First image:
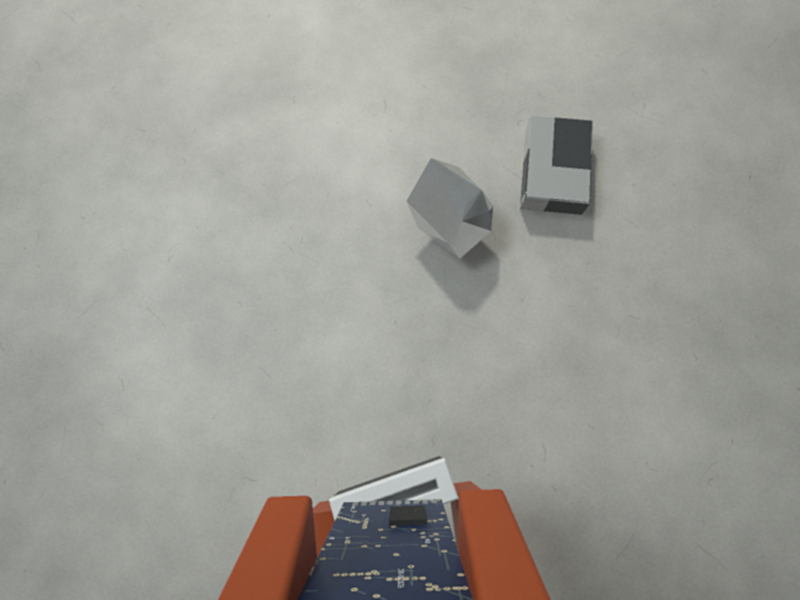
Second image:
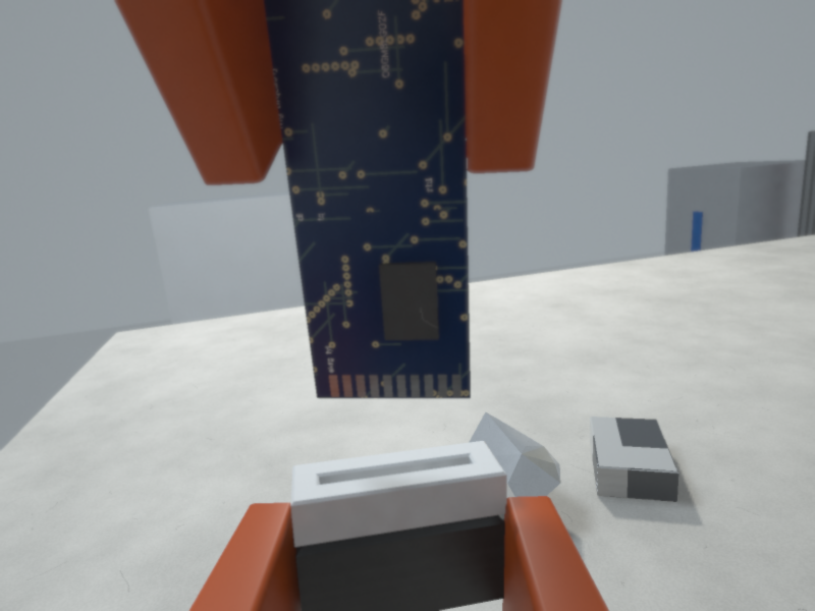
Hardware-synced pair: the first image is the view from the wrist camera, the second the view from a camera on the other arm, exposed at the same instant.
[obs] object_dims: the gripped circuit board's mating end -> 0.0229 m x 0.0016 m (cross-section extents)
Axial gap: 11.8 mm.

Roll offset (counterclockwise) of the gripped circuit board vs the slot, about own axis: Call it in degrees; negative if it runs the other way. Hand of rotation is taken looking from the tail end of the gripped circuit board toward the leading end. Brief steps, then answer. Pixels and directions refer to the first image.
Across its leading end, its midline runs from (343, 505) to (441, 502)
Matched to the slot, that would run from (346, 520) to (439, 487)
So it's rolled about 17° clockwise
=> -17
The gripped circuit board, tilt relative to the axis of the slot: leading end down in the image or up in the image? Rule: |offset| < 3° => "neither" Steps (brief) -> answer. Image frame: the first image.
Leading end at (392, 503)
50 mm back along its center line: (385, 592)
If it were straight, that would be at (388, 549)
The difference has a component of 43.6 px down in the image
At about 7.97 px/mm, that's 43.6 / 7.97 = 5.5 mm
Its tail end leans asin(5.5 / 50) = 6° that way, so its leading end points up in the image
=> Up
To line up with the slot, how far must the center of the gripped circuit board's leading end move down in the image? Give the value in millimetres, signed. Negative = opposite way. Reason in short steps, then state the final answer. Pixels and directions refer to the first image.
Leading end at (392, 503), slot at (393, 499)
Gap along the axis ≈ 11.8 mm
Pushed straight in, it lands at (393, 498)
Its miss has a component of 1.5 px up in the image
Scale that way ≈ 4.18 px/mm
Offset = 1.5 / 4.18 = 0.4 mm
=> 0.4
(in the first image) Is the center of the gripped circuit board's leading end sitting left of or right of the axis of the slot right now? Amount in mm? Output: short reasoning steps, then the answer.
Leading end at (392, 503), slot at (393, 499)
Gap along the axis ≈ 11.8 mm
Pushed straight in, it lands at (393, 498)
Its miss has a component of 0.5 px left
Scale that way ≈ 3.91 px/mm
Offset = 0.5 / 3.91 = 0.1 mm
=> 0.1 mm left
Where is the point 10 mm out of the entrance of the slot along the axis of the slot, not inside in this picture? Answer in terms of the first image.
(393, 504)
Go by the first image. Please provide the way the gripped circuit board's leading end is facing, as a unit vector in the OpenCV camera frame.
[0.00, 0.16, 0.99]
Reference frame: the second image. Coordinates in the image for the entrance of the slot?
(396, 468)
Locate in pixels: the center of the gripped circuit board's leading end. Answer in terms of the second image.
(393, 396)
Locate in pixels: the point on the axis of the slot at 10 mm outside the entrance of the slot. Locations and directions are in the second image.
(394, 408)
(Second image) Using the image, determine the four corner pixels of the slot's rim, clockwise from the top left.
(318, 474), (468, 454), (473, 462), (318, 483)
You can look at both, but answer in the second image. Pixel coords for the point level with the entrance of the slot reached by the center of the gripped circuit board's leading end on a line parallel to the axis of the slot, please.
(396, 467)
